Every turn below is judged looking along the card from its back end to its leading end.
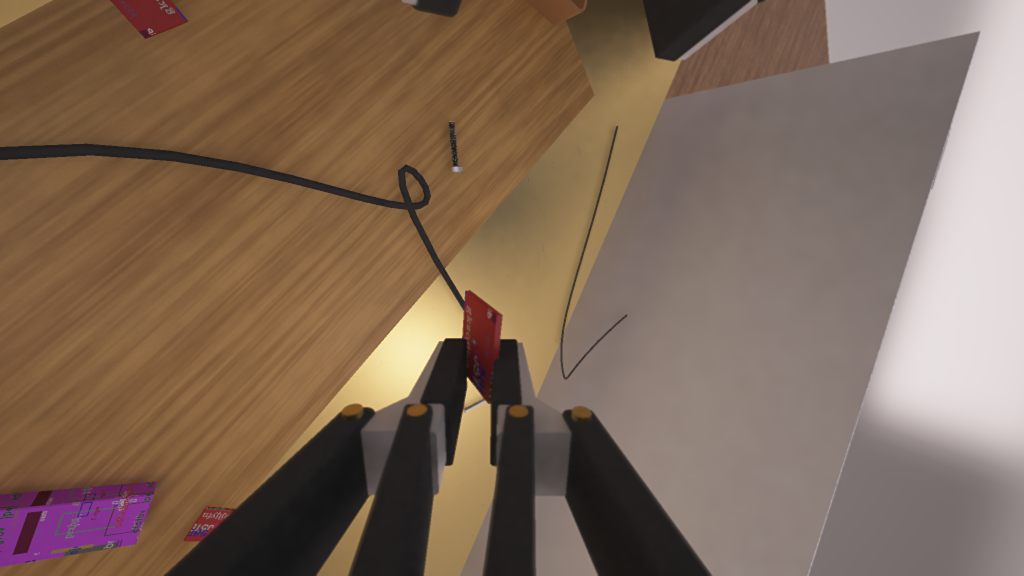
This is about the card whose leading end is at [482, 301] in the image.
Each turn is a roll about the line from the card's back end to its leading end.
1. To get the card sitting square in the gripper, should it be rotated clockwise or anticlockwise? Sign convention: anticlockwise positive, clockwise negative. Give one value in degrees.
30
